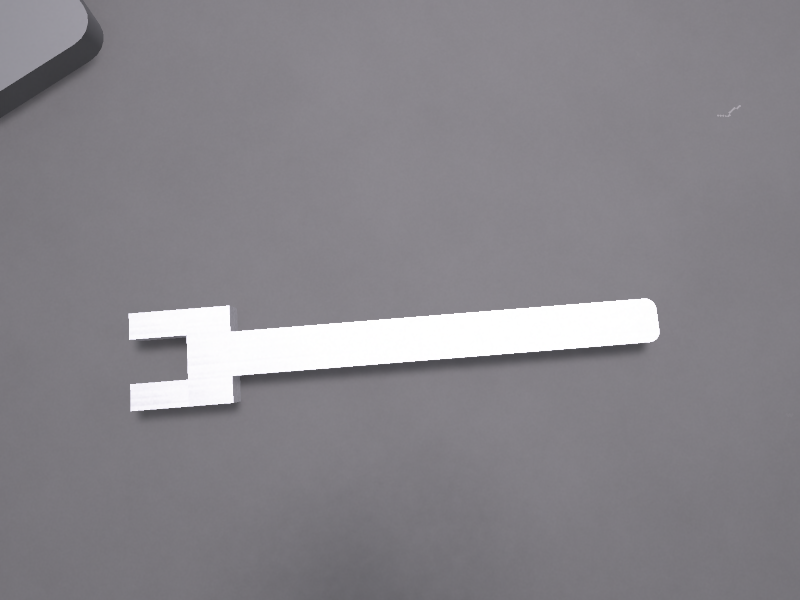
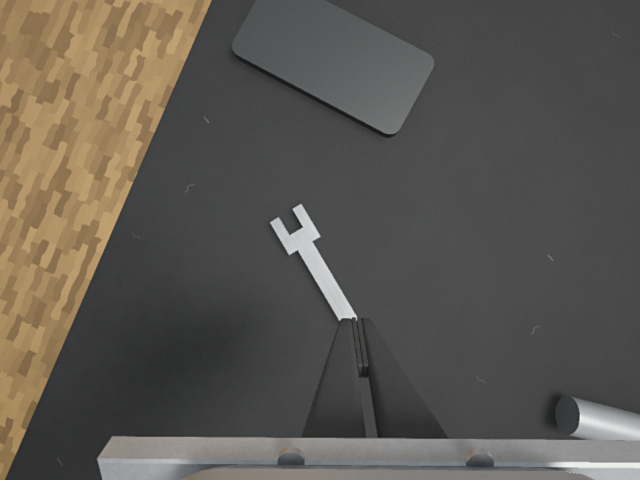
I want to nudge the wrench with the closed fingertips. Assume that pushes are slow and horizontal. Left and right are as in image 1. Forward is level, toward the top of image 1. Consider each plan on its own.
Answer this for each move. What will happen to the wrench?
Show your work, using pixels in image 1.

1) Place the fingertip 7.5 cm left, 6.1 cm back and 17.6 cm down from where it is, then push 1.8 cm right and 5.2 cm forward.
Center of mass: (370, 343)
Path: (125, 514) to (190, 344)
Looking along the push, its line passes 5.4 cm left of the center of mass.
Pushing on the left turns it clockwise.
Answer: It slides, and turns clockwise by about 15° (seen from above).

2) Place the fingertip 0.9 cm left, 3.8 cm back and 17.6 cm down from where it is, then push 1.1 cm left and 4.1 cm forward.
Center of mass: (370, 343)
Path: (343, 436) to (310, 305)
Looking along the push, its line passes 1.6 cm left of the center of mass.
Pushing on the left turns it clockwise.
Answer: It slides, and turns clockwise by about 15° (seen from above).

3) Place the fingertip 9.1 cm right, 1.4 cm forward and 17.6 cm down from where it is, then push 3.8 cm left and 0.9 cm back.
Center of mass: (370, 343)
Path: (652, 272) to (537, 300)
The line of the push goes through the center of mass.
That leaves almost no lever to turn it.
Answer: It slides along with almost no turn.
